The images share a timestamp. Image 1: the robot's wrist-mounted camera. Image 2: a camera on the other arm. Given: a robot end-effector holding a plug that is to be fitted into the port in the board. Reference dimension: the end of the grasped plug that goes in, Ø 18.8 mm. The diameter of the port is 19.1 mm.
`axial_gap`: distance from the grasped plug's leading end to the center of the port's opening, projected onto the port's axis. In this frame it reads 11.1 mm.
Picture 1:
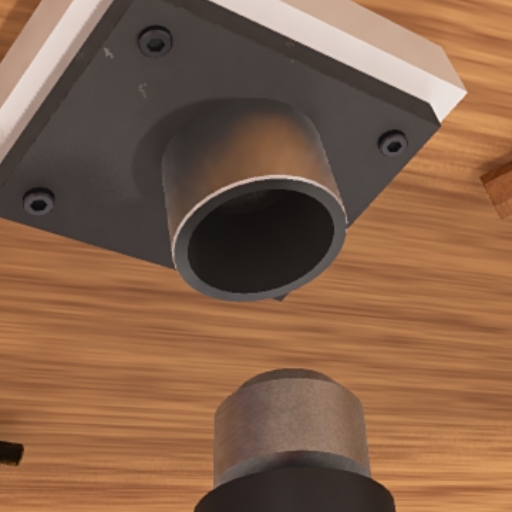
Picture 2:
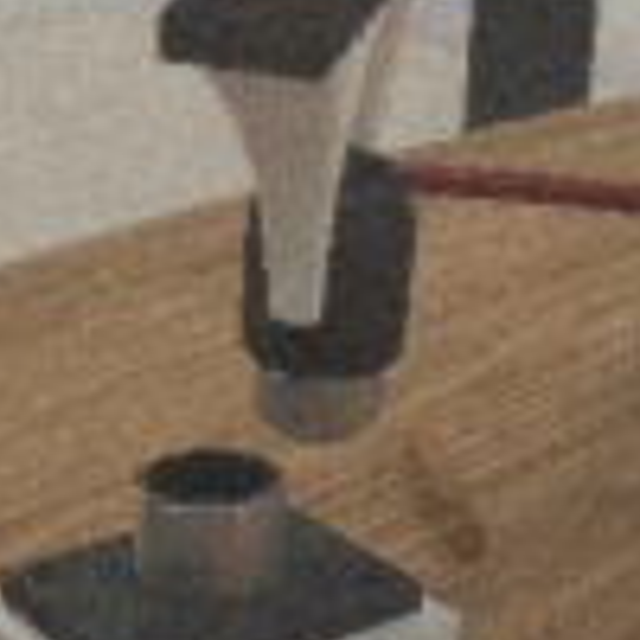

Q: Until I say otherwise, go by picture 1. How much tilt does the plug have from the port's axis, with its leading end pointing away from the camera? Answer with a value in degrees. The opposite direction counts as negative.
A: -4
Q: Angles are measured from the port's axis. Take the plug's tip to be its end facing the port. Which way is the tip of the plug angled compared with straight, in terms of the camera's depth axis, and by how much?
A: Toward the camera, 4°
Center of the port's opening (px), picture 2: (209, 477)
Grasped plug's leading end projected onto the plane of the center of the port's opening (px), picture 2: (314, 488)
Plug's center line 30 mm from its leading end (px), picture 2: (330, 238)
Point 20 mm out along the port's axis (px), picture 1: (295, 384)
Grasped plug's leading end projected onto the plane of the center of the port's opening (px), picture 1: (271, 321)
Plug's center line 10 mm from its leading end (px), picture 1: (292, 477)
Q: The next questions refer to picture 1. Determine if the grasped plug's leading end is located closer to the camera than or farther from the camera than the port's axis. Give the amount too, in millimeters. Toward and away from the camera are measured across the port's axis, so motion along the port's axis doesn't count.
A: Farther, 16.2 mm
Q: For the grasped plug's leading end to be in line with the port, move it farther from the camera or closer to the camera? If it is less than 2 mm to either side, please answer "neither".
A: Closer
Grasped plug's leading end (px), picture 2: (316, 420)
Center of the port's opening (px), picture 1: (261, 242)
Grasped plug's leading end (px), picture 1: (287, 395)
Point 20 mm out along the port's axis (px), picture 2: (209, 353)
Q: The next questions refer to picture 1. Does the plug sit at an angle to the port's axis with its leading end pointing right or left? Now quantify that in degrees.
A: Right, 9°
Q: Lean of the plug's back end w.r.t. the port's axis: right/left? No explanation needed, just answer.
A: Left
